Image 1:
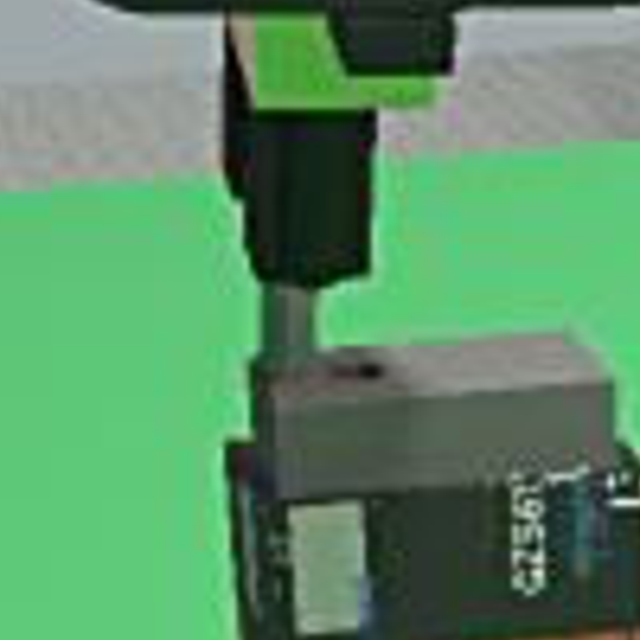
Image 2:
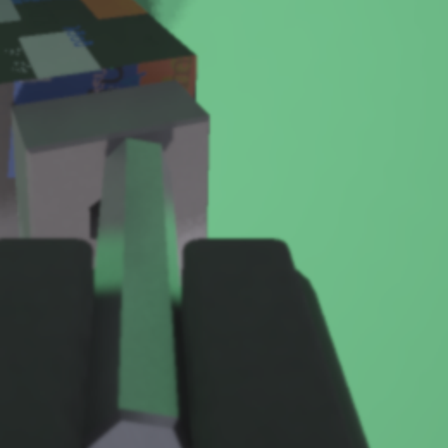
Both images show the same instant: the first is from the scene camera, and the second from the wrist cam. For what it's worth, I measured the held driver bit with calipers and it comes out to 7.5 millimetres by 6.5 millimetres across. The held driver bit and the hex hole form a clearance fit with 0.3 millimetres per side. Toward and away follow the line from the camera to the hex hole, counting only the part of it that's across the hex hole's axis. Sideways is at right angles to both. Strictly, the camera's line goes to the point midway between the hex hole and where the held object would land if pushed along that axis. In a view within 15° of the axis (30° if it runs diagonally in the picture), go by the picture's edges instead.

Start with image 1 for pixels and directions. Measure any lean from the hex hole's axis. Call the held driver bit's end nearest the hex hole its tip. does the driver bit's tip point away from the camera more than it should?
yes

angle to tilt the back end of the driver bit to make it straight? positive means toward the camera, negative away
-18.9°

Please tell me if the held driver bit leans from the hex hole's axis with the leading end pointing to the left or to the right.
Left

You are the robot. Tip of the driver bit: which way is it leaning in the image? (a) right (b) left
b

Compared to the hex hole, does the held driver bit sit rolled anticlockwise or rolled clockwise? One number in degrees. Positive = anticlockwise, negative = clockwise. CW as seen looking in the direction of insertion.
18.3

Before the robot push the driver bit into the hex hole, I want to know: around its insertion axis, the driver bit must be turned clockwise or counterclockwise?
Clockwise
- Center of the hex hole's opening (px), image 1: [352, 372]
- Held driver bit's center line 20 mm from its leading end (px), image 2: [137, 309]
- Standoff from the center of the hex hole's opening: 1.1 mm
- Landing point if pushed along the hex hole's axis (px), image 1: [288, 373]
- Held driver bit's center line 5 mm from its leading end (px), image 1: [288, 325]
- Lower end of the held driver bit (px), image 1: [287, 363]
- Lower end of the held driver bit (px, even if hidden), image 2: [137, 164]
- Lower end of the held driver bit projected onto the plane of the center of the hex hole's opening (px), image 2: [134, 158]
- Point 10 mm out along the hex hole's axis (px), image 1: [346, 284]
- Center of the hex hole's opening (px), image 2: [119, 216]

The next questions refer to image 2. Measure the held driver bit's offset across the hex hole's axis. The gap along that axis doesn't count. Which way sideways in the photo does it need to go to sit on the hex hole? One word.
left

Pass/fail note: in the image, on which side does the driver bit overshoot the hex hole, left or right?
Right

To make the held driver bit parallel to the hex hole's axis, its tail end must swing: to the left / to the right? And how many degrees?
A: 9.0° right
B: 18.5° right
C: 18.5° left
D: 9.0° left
B

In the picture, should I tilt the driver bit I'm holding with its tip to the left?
Yes
